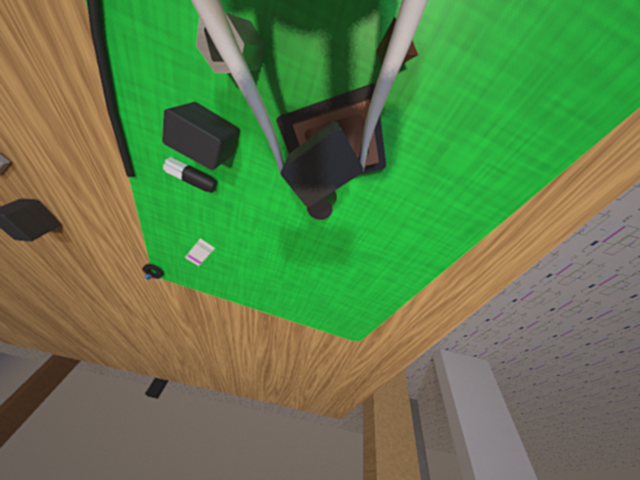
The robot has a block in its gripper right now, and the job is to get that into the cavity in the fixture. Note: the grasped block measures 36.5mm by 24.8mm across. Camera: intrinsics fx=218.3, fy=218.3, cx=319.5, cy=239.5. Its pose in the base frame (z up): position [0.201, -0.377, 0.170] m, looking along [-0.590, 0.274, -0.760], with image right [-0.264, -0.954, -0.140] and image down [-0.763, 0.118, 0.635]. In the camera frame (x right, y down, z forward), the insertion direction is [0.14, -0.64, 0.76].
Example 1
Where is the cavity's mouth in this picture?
(336, 144)
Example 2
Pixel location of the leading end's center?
(321, 156)
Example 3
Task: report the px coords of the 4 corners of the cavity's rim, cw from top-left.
(302, 130), (362, 112), (370, 156), (315, 170)
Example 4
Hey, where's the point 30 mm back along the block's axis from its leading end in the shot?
(321, 170)
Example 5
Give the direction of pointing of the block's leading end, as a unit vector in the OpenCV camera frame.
[-0.01, -0.56, 0.83]
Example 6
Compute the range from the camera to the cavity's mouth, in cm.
16.2 cm
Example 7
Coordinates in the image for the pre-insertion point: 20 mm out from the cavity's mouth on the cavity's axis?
(334, 154)
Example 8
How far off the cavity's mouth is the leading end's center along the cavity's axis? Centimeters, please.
1.84 cm
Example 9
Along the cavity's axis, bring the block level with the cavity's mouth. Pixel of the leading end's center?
(324, 147)
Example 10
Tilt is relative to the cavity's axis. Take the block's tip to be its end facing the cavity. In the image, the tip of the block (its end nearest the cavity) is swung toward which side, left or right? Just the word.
left
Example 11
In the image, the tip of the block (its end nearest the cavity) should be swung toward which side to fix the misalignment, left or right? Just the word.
right
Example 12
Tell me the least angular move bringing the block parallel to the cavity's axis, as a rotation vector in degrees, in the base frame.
[-10, -3, 0]
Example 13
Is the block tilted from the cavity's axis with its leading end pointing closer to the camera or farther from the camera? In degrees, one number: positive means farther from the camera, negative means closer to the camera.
7.9
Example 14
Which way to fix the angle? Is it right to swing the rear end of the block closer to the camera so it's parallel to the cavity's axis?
no
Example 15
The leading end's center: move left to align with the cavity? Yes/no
no
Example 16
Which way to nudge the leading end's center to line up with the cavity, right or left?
right
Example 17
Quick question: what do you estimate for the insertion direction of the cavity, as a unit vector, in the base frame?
[0.00, 0.00, -1.00]
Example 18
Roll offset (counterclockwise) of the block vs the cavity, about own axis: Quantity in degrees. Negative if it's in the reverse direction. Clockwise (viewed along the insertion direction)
17.7
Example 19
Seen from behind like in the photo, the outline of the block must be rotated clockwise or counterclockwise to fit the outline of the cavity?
clockwise
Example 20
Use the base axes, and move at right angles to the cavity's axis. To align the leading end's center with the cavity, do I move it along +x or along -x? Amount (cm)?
0.00 cm
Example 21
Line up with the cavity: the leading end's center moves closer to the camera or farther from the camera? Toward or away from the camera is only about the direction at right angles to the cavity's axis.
closer
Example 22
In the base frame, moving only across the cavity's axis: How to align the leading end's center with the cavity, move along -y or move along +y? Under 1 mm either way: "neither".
-y
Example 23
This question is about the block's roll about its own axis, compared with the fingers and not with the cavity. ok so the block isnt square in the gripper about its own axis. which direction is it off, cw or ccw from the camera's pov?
ccw
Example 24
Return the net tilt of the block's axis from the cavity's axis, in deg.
10.2°
